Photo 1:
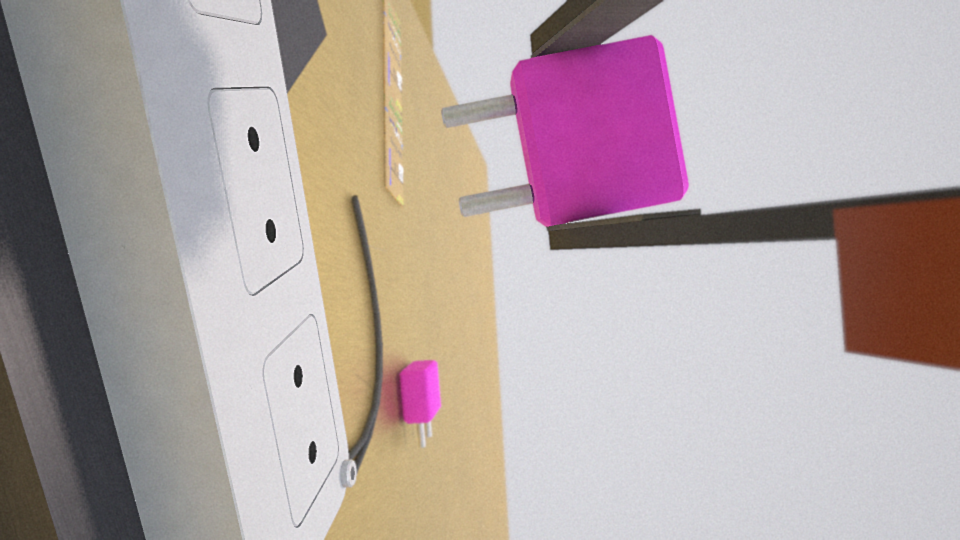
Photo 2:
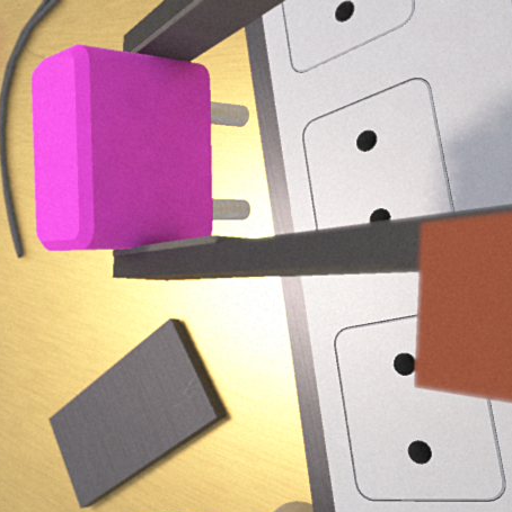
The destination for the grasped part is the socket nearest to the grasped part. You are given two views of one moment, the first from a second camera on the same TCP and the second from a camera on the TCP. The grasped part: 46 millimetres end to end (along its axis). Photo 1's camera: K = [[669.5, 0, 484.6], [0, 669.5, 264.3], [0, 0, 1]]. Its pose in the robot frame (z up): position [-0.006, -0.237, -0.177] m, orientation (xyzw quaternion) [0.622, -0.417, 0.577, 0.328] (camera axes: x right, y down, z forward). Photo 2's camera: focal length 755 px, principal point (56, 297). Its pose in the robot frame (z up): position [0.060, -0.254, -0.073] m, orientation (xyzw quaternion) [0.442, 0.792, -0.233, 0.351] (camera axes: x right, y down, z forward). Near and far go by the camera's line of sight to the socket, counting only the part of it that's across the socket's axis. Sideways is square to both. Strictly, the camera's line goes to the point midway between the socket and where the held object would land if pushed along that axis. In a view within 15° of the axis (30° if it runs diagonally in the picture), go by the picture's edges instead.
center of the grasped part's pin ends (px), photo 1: (451, 163)
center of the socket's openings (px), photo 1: (262, 185)
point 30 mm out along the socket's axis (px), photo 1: (404, 172)
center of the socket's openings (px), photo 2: (373, 179)
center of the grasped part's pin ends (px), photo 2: (243, 163)
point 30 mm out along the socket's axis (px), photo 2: (300, 156)
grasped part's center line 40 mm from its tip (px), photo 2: (84, 153)
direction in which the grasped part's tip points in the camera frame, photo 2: [0.84, -0.05, 0.55]
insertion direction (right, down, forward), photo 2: [0.76, 0.06, 0.64]
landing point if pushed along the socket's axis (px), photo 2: (341, 191)
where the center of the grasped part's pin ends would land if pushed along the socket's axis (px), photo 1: (277, 179)
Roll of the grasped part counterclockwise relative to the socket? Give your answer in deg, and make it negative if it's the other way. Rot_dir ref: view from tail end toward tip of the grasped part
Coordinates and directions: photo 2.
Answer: -13
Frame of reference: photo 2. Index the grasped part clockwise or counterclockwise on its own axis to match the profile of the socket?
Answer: counterclockwise
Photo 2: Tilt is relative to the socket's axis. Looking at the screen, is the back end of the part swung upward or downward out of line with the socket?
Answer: downward
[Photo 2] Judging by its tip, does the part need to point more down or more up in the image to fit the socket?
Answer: down
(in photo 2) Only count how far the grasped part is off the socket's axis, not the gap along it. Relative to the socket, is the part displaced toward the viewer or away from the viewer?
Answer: Away from the viewer
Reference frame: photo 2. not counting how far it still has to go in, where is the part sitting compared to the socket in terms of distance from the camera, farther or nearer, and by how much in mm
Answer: farther, 7 mm
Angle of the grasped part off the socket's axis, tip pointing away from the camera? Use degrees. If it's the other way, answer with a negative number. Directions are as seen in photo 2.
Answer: -4
